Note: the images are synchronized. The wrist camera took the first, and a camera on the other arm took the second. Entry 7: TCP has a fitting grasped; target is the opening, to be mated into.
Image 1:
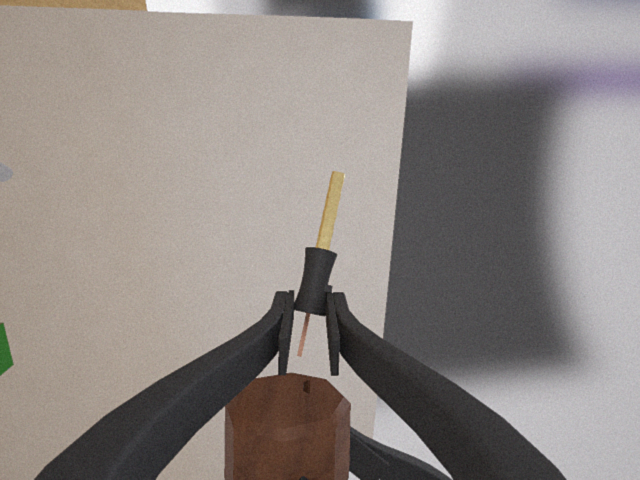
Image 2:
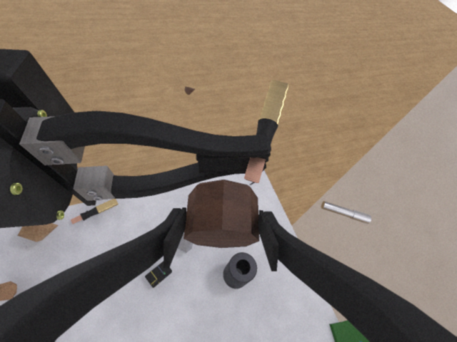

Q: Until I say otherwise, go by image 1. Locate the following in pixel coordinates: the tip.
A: (299, 355)
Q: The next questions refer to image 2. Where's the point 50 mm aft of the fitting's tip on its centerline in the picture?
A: (273, 103)
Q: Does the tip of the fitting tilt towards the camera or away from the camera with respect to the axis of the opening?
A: away
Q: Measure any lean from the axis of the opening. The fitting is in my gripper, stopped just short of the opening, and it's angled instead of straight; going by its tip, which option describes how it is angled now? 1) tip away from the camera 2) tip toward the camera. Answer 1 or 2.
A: 1
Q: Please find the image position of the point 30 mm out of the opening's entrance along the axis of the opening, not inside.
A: (236, 141)
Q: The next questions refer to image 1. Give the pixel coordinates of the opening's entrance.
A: (306, 386)
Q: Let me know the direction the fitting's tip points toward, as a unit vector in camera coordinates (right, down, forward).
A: [-0.21, 0.95, -0.23]
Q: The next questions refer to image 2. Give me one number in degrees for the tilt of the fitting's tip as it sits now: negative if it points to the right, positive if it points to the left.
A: +16°
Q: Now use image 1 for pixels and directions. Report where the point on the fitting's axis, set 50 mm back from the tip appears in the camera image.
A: (329, 214)
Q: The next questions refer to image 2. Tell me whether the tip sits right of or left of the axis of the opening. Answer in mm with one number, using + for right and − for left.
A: 8.2
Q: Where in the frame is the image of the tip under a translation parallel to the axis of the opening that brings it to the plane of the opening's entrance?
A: (251, 192)
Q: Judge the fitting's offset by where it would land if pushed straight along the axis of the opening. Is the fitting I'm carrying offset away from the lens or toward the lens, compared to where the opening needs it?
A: It's offset away from the lens.
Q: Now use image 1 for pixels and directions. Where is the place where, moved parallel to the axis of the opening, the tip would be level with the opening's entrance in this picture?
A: (298, 374)
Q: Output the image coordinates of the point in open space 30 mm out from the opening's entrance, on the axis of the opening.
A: (308, 290)
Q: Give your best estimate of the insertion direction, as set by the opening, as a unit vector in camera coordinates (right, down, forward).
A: [-0.02, 1.00, 0.04]
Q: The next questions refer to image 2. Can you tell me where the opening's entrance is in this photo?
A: (235, 189)
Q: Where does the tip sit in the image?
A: (251, 181)
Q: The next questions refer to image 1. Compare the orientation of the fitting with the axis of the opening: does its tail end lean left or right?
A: right
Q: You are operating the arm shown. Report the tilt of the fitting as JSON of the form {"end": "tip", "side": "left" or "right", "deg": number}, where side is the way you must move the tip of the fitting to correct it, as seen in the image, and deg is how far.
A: {"end": "tip", "side": "right", "deg": 11}
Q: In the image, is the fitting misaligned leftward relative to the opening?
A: Yes
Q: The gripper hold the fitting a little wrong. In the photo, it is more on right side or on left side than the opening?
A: Left side
